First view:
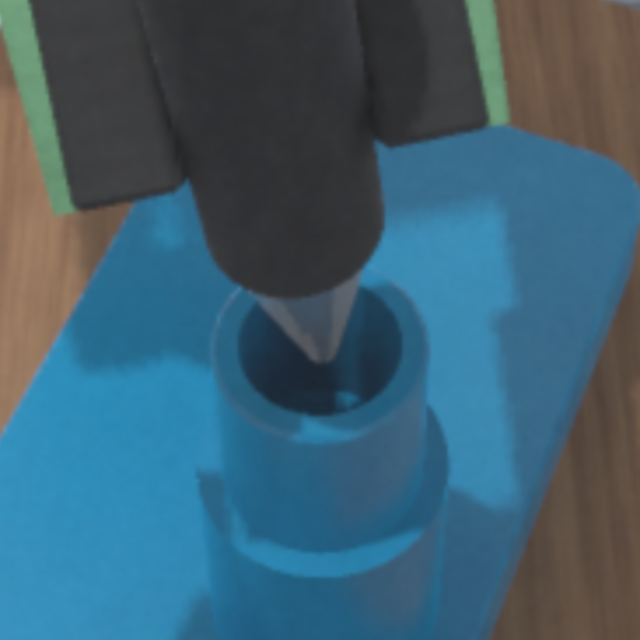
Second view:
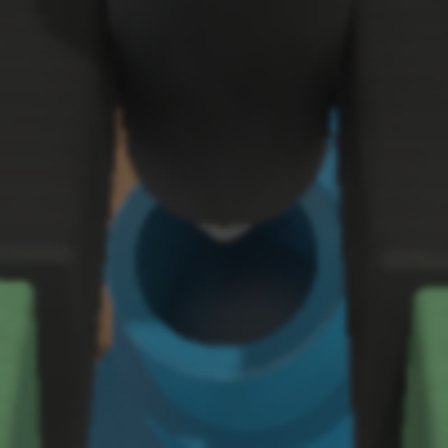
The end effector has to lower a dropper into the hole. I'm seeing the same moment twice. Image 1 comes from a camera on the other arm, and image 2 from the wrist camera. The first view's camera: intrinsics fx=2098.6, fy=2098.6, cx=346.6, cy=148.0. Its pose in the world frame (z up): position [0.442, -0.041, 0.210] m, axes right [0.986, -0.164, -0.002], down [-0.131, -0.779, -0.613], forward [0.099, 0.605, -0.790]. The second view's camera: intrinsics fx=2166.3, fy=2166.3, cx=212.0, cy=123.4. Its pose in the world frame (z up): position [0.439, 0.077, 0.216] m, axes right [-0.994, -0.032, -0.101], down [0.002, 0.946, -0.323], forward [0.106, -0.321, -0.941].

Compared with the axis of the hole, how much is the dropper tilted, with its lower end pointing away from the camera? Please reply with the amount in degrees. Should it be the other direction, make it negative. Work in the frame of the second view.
0

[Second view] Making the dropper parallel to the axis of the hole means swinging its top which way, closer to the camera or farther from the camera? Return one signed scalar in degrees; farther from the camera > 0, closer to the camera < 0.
0

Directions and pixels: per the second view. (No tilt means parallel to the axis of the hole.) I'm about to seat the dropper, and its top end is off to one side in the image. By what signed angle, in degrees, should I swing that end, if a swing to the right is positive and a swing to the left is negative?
-6°

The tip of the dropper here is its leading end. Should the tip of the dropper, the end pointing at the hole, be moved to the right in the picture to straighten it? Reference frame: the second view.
Yes

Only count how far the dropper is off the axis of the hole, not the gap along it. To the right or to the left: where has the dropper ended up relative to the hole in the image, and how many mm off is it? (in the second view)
To the right, 0.6 mm

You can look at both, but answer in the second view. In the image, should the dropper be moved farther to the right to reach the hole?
No

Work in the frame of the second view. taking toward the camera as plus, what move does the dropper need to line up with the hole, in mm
+1.5 mm
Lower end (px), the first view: (322, 349)
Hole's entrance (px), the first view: (319, 344)
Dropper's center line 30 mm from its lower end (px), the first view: (269, 103)
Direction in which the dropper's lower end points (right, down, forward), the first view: [0.09, 0.57, 0.82]
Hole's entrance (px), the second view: (225, 257)
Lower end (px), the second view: (224, 224)
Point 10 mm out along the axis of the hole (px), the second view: (209, 213)
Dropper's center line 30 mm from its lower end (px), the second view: (228, 38)
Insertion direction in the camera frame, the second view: [0.10, 0.32, 0.94]
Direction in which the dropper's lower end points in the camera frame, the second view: [0.00, 0.36, 0.93]
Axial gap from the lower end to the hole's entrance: 1.9 mm
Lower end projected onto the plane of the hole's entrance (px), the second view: (227, 232)
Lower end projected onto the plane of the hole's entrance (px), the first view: (322, 363)

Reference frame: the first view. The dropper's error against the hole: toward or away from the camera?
Toward

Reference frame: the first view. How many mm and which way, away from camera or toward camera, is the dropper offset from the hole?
1.6 mm toward the camera.
